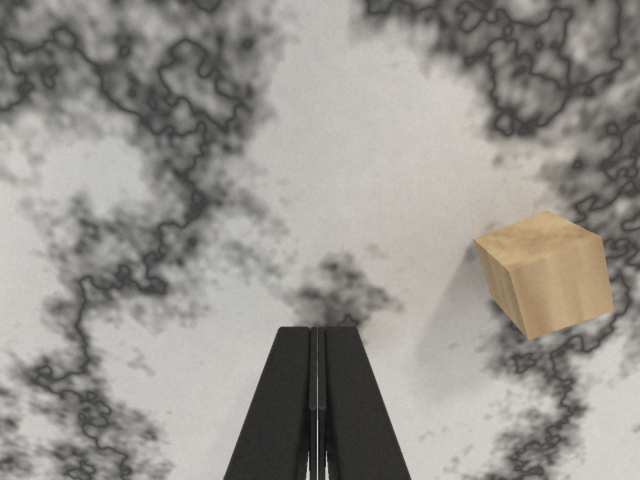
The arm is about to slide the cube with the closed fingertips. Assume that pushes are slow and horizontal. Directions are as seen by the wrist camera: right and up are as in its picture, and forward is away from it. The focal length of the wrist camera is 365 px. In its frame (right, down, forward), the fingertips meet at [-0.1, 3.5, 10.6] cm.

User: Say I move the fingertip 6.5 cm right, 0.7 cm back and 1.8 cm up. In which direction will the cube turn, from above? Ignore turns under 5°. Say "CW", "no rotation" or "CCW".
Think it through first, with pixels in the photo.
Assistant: The push goes from [317, 361] to [557, 302].
In the photo, it goes mostly right.
The center of mass is at [538, 271]. Projected to the push's height, it's at [546, 278].
The push's line passes below the center of mass.
Pushing right, below the center of mass, turns it counterclockwise.
Answer: CCW
